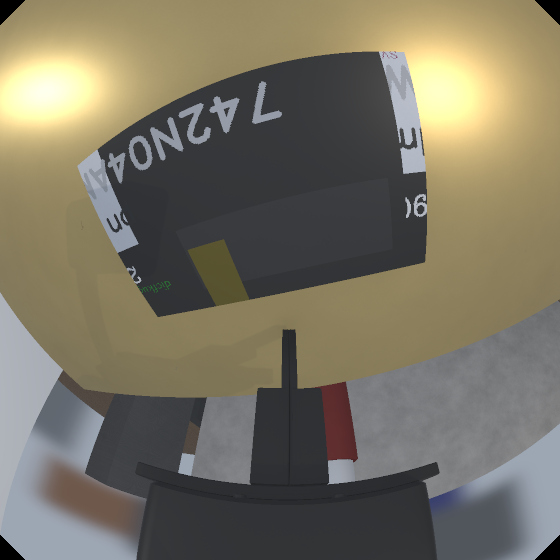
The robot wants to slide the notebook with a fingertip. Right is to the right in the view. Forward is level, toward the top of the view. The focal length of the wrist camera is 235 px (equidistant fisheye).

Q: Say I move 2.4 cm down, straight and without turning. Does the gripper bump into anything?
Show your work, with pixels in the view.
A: Path of the gripper's tip: [288, 333] to [288, 307]
Height above the table: 0.6 cm to -1.8 cm
After 0.6 cm, a finger hits the table at [290, 321].
Answer: Yes

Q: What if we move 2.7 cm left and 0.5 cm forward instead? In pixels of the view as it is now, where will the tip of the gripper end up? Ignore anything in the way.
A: [242, 326]
